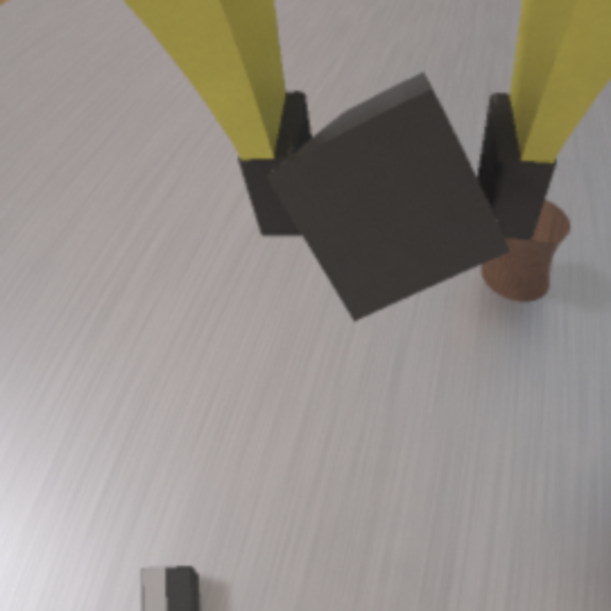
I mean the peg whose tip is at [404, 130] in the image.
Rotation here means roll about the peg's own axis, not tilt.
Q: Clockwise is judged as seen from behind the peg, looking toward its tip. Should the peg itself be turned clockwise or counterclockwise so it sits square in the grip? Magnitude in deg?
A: clockwise, 28°
